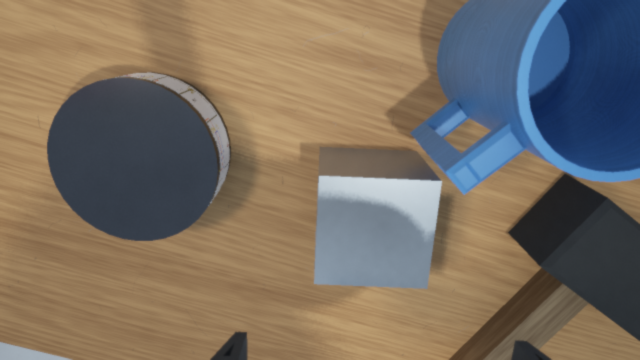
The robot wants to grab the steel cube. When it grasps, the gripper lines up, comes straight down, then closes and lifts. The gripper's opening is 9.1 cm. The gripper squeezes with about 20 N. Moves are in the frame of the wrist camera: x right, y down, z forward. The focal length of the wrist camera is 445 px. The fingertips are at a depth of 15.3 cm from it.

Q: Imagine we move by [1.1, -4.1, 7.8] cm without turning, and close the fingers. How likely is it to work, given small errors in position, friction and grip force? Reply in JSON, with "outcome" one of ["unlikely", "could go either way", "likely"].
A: {"outcome": "likely"}
